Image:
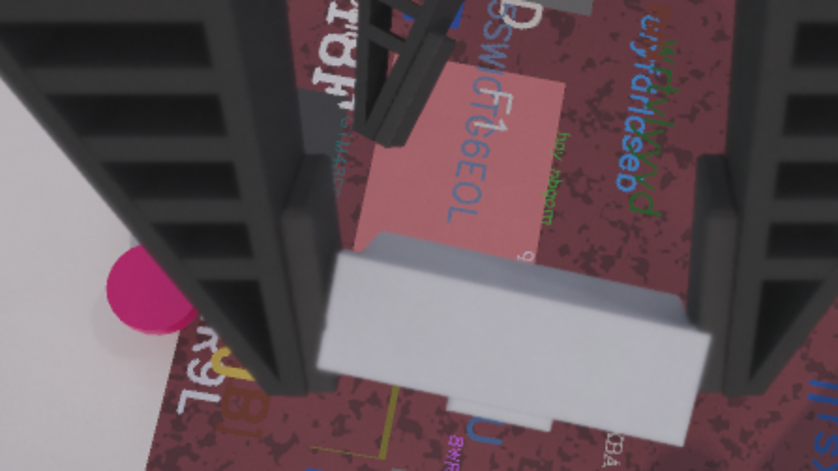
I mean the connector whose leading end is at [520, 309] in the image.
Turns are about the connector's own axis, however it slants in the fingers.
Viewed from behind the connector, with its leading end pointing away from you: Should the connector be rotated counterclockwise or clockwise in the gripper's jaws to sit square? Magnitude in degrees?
Counterclockwise, 12.6 deg
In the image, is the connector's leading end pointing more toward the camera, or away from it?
Away
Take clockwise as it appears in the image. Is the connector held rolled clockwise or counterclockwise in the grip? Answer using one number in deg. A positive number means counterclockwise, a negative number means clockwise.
-12.6
